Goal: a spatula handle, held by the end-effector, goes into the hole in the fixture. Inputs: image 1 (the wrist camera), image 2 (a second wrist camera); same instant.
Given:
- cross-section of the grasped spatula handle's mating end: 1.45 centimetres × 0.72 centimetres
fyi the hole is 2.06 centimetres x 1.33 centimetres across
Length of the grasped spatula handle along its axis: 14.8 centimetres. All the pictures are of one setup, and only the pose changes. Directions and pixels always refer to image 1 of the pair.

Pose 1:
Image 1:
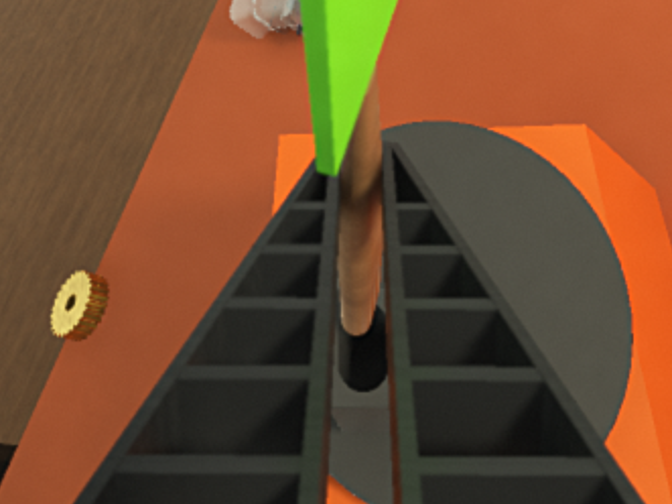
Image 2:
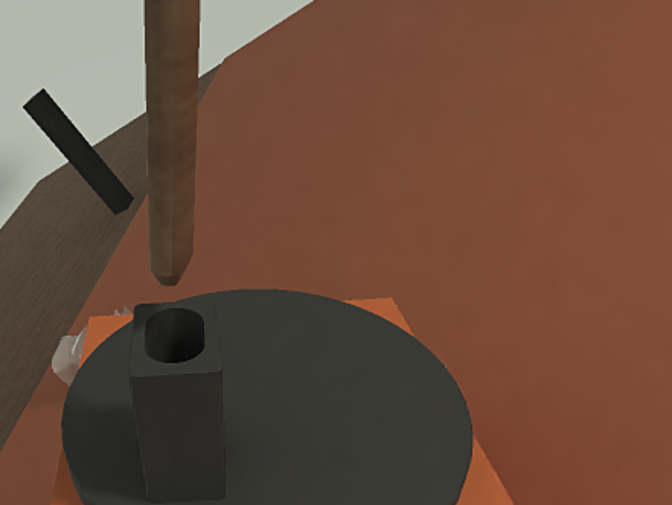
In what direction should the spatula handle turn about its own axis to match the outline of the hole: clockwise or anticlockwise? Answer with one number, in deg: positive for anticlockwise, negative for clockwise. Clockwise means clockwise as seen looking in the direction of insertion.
+17

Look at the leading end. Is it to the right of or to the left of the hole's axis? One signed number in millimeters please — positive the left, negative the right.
-0.2

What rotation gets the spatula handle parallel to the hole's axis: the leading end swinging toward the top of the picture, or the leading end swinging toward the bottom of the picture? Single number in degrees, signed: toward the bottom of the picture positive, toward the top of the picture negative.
-1

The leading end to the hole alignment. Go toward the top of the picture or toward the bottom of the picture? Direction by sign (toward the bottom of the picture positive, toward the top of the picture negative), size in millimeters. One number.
+5.8

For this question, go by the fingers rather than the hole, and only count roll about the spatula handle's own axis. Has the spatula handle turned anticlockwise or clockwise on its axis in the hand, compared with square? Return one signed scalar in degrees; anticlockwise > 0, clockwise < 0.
-17
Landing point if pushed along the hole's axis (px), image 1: (364, 319)

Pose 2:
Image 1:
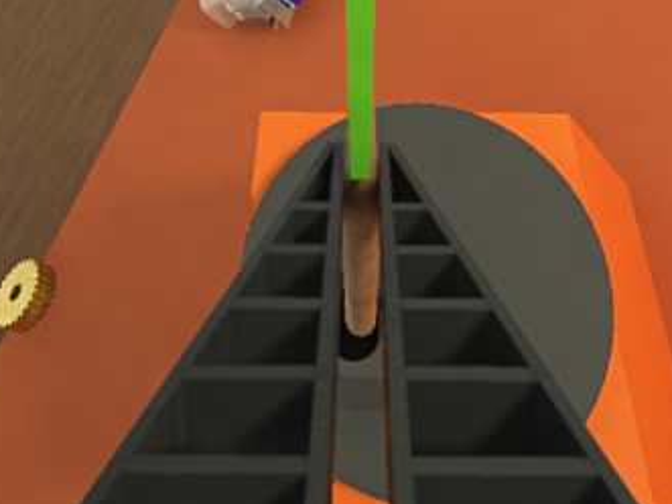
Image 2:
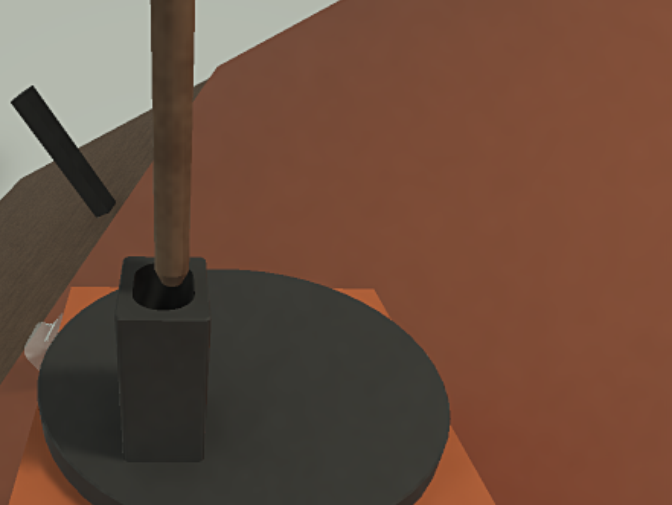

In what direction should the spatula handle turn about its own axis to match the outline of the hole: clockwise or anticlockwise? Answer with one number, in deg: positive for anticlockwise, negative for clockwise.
0

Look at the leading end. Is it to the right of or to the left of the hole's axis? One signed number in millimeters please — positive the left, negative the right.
-1.8

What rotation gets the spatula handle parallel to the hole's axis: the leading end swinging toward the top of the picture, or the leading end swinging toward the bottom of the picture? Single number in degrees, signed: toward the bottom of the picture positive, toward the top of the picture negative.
0

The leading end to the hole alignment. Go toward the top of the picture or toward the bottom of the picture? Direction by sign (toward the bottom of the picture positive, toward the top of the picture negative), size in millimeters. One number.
+1.2

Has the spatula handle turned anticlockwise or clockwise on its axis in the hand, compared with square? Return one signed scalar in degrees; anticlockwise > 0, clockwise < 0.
0
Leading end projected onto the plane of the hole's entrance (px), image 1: (361, 309)

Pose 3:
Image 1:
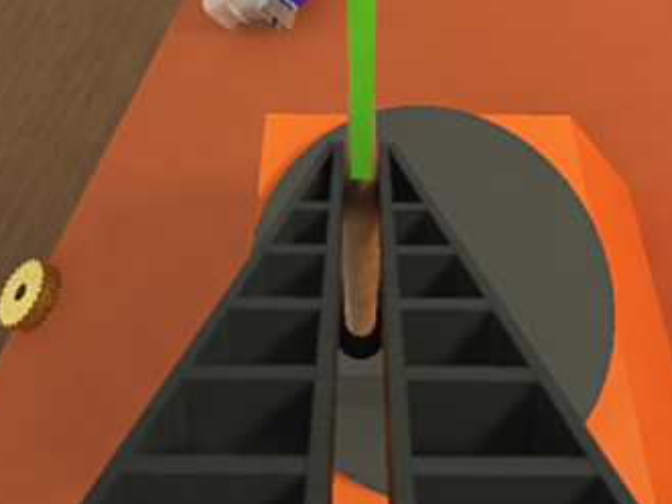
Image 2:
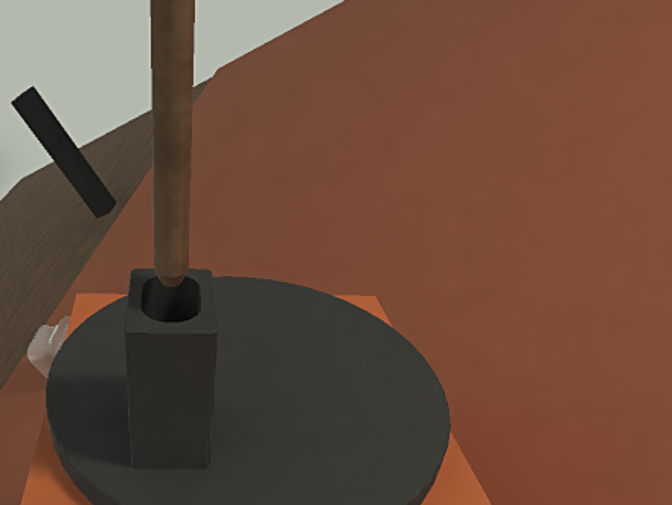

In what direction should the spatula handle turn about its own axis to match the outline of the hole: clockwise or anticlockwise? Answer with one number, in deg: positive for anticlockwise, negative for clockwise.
0

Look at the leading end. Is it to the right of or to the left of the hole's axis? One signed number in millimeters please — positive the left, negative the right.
0.0

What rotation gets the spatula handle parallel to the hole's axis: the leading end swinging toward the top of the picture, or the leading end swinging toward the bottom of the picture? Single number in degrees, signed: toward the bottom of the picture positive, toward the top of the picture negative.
0

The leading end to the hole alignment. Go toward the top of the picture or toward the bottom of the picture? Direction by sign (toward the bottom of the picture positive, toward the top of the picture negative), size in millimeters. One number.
0.0

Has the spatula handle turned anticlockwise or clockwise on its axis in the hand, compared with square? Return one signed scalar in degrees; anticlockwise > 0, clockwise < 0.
0
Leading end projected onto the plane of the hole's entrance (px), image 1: (360, 313)

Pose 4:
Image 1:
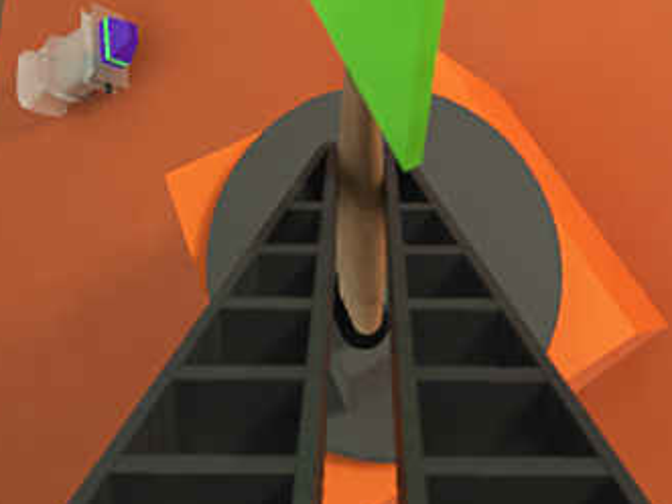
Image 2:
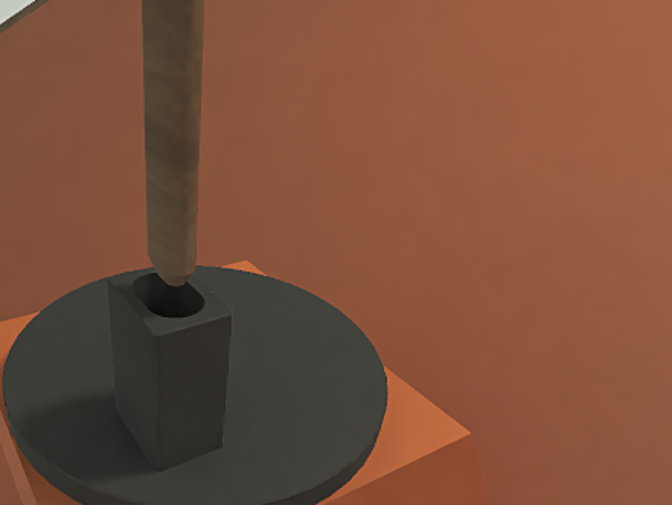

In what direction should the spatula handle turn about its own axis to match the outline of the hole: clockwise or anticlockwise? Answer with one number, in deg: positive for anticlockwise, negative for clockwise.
+1

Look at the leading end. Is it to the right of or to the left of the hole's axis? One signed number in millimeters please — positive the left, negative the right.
-0.8

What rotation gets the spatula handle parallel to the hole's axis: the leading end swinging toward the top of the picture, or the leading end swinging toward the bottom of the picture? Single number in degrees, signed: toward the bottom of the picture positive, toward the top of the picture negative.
0

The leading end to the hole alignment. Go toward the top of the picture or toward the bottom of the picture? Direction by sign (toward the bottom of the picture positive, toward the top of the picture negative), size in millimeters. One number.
-1.8

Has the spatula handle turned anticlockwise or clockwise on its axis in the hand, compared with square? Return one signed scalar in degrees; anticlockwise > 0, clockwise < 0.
+26
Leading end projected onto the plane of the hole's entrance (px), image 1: (360, 314)
